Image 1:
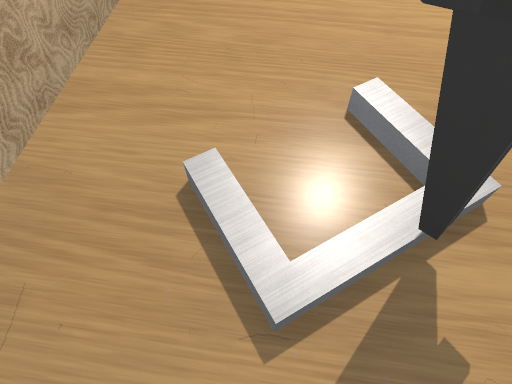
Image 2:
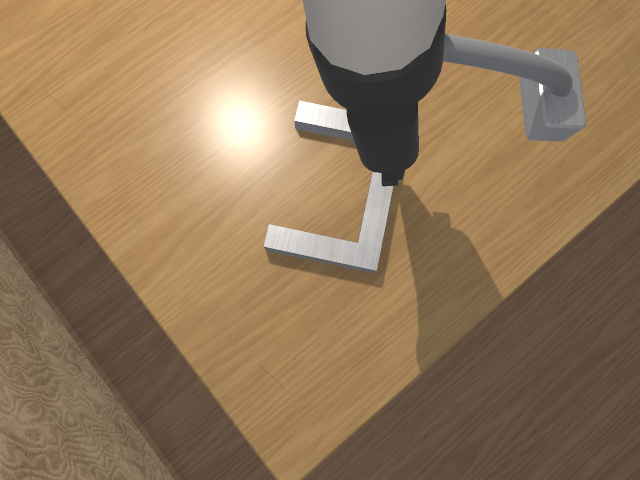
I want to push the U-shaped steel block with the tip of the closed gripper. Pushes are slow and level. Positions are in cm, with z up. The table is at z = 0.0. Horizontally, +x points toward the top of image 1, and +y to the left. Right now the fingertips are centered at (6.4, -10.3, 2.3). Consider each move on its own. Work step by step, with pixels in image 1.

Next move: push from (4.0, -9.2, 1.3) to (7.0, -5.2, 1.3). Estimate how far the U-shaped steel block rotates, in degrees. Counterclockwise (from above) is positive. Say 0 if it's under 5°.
Center of mass: (349, 200)
Path: (417, 280) to (327, 225)
Looking along the push, its line passes 2.3 cm left of the center of mass.
Pushing on the left turns it clockwise.
Answer: -15

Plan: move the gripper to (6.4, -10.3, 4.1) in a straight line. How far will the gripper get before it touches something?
Path of the gripper's tip: (436, 226) to (453, 207)
Height above the table: 2.3 cm to 4.1 cm
Nothing is in the way.
Answer: All the way

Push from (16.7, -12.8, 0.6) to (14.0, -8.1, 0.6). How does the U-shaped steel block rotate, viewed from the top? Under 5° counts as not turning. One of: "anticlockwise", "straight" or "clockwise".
Center of mass: (349, 200)
Path: (420, 104) to (359, 133)
Looking along the push, its line passes 3.9 cm right of the center of mass.
Pushing on the right turns it counterclockwise.
Answer: anticlockwise

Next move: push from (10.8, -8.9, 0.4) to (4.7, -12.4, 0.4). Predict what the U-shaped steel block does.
Center of mass: (349, 200)
Path: (380, 175) to (470, 272)
Looking along the push, its line passes 3.0 cm left of the center of mass.
Pushing on the left turns it clockwise.
Answer: It slides, and turns clockwise by about 20° (seen from above).

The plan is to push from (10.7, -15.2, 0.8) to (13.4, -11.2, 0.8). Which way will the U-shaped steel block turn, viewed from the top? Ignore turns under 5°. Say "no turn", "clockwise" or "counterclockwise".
Center of mass: (349, 200)
Path: (488, 171) to (410, 137)
Looking along the push, its line passes 6.5 cm right of the center of mass.
Pushing on the right turns it counterclockwise.
Answer: counterclockwise

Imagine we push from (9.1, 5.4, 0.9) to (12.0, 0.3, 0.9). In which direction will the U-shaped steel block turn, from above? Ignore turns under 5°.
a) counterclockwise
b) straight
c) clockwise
Center of mass: (349, 200)
Path: (138, 195) to (228, 154)
Looking along the push, its line passes 6.3 cm left of the center of mass.
Pushing on the left turns it clockwise.
Answer: c
